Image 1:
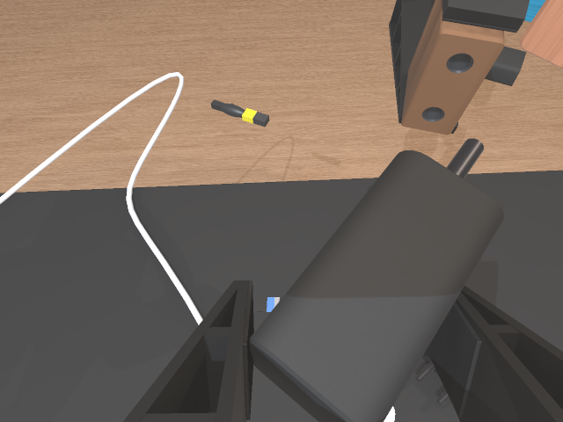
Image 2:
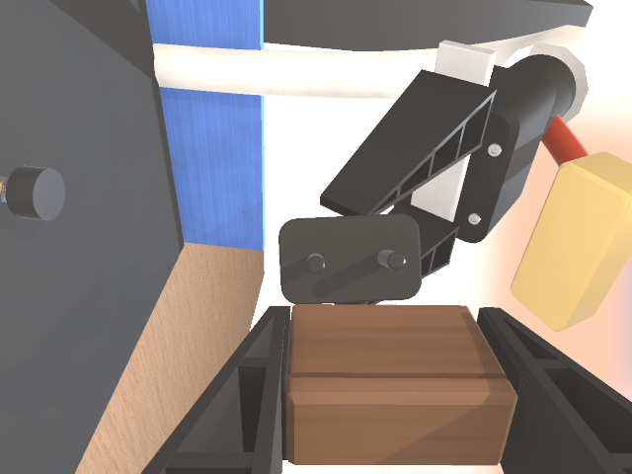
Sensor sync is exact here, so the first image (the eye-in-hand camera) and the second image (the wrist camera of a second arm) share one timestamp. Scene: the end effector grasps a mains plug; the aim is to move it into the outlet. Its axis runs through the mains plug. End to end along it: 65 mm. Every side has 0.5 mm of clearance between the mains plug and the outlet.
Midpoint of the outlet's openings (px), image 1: (445, 90)
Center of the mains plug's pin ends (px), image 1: (456, 166)
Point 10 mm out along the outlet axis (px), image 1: (443, 119)
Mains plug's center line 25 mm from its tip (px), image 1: (404, 239)
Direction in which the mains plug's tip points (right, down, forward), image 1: [0.62, -0.69, 0.37]
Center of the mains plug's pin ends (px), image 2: (356, 263)
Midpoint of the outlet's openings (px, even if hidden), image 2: (378, 336)
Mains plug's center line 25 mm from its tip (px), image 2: (348, 258)
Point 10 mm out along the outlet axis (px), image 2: (371, 308)
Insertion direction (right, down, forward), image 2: [0.01, 0.42, -0.91]
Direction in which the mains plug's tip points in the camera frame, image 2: [0.00, 0.00, -1.00]
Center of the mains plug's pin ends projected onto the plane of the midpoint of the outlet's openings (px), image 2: (366, 316)
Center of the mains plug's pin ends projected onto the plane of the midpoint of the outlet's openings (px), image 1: (459, 100)
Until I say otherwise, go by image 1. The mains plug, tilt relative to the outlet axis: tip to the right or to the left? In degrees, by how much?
23° right
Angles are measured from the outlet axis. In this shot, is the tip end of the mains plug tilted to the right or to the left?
It's tilted to the right.
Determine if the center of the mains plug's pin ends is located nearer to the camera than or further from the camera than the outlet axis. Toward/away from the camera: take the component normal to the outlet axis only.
Further
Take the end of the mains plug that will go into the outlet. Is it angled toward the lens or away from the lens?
Away from the lens
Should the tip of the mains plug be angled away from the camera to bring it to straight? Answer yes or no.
no
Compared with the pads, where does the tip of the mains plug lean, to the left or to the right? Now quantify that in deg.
39° right
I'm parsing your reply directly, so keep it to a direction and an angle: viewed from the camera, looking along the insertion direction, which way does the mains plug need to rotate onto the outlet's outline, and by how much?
counterclockwise 4°
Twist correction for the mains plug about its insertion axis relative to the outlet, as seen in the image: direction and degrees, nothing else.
counterclockwise 4°
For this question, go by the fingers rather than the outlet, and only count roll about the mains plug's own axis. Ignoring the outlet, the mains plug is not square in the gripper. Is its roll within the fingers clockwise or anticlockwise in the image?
Clockwise
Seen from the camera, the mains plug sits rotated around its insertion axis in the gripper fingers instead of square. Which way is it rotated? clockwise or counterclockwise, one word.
clockwise
